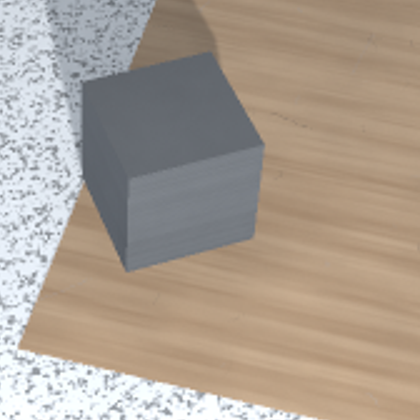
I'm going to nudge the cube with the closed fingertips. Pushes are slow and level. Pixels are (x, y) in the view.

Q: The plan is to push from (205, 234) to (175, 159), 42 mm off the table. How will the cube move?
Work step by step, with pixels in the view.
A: In the view, it goes mostly up.
The center of mass is at (168, 161). Projected to the push's height, it's at (169, 144).
The push's line passes through the center of mass.
Pushing up, through the center of mass, slides it with almost no turn.
Answer: It slides along with almost no turn.
